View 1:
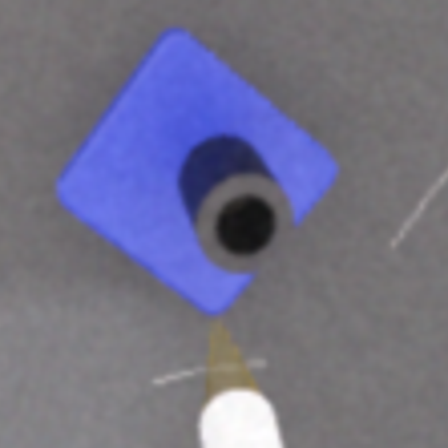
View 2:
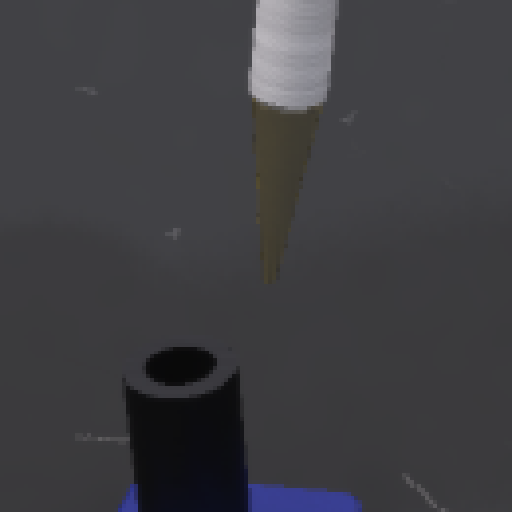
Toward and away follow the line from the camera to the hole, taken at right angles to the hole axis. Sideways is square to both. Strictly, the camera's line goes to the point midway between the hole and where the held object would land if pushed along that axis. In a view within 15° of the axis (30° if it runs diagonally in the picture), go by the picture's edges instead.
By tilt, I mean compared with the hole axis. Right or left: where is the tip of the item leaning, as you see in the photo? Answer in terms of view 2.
left
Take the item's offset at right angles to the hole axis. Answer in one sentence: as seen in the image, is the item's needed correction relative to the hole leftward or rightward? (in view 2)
Its needed correction is leftward.
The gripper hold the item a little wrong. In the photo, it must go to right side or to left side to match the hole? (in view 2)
Left side
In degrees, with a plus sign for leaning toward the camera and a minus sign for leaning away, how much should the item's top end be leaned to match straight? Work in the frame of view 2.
+3°
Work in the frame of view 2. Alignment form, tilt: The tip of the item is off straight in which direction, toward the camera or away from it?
The tip is off straight by 3° toward the camera.
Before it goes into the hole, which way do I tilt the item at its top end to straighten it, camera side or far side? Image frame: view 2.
Camera side
